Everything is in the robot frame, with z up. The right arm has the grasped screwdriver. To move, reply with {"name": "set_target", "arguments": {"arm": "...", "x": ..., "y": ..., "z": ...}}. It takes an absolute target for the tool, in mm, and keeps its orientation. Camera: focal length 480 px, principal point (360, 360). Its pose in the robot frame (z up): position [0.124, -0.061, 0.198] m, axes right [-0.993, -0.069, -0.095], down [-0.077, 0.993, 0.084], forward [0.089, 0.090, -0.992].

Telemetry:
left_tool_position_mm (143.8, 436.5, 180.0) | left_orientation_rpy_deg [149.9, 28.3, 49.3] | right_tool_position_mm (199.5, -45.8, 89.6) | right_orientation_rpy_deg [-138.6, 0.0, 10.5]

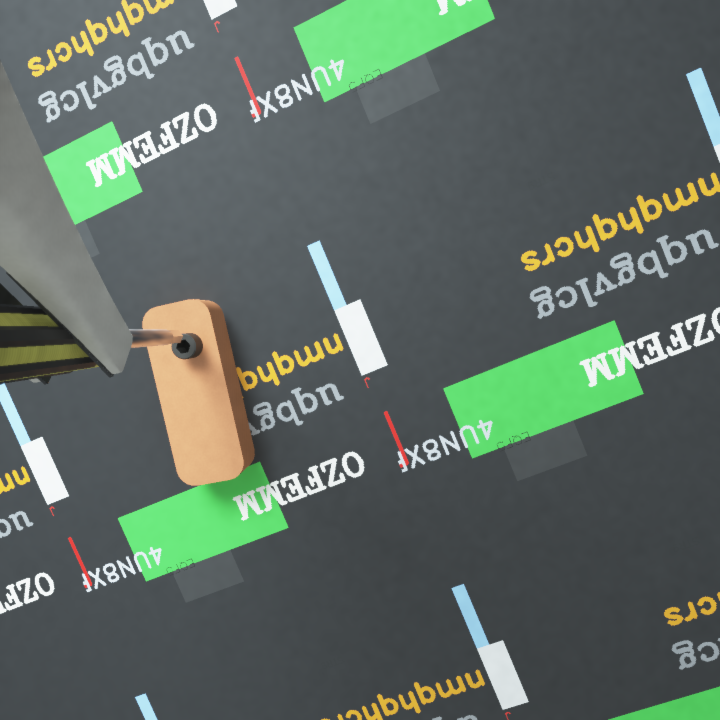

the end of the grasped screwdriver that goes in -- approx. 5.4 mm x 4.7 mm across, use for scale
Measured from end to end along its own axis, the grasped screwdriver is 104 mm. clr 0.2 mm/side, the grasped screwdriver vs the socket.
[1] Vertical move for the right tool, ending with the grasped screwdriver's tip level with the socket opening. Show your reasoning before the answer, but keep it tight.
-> Now at (199.5, -45.8, 89.6)
Move by (0.0, 0.0, -6.4)
x: 199.5 + 0.0 = 199.5
y: -45.8 + 0.0 = -45.8
z: 89.6 - 6.4 = 83.2
Answer: {"name": "set_target", "arguments": {"arm": "right", "x": 199.5, "y": -45.8, "z": 83.2}}
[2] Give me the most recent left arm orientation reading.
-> [149.9, 28.3, 49.3]
